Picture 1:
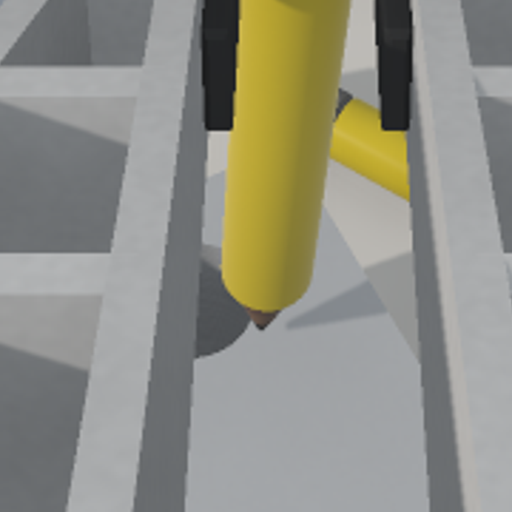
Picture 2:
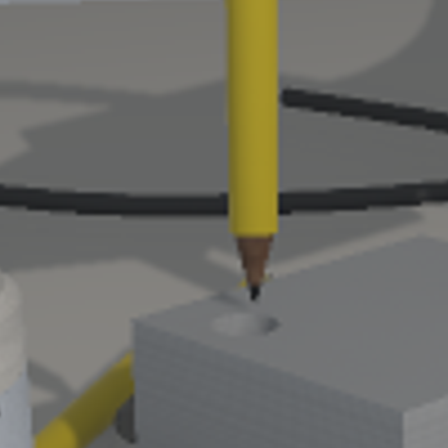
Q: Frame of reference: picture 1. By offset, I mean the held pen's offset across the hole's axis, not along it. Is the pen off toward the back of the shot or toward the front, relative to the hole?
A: Toward the front

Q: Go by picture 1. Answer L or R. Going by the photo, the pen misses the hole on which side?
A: R

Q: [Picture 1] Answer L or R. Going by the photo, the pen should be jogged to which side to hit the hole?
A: L

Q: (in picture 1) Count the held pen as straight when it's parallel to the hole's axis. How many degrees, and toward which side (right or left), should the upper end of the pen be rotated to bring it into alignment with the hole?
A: 3.7° to the left

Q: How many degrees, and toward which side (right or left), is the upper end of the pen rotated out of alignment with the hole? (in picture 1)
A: 3.7° to the right

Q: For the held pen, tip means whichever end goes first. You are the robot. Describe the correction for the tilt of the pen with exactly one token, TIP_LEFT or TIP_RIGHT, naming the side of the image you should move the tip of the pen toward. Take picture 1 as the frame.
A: TIP_RIGHT
